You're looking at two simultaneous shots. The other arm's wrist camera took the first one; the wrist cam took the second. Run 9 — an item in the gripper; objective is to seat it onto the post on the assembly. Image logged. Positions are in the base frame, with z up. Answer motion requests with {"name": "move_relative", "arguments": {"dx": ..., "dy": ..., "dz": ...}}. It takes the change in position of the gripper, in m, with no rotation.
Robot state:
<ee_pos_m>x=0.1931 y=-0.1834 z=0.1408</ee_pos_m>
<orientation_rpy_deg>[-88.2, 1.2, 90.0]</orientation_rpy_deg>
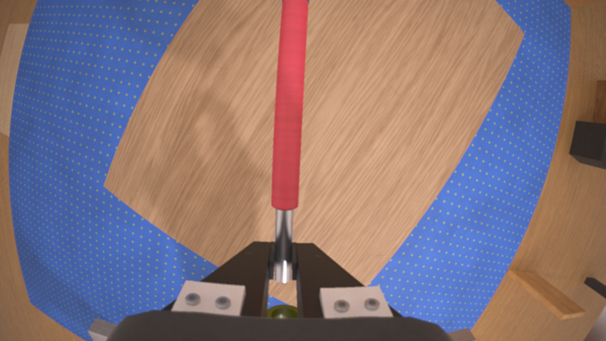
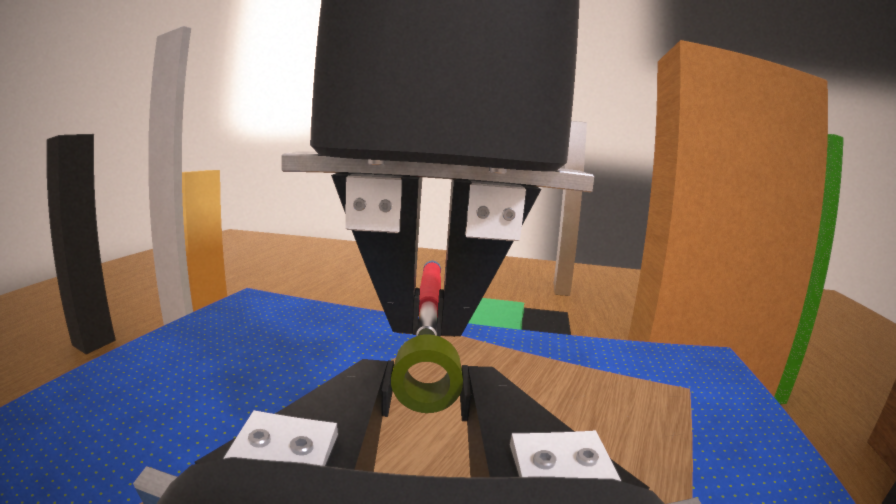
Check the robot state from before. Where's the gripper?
x=0.1931 y=-0.1834 z=0.1408

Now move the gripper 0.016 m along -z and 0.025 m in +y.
{"name": "move_relative", "arguments": {"dx": 0.0000, "dy": 0.0250, "dz": -0.0160}}
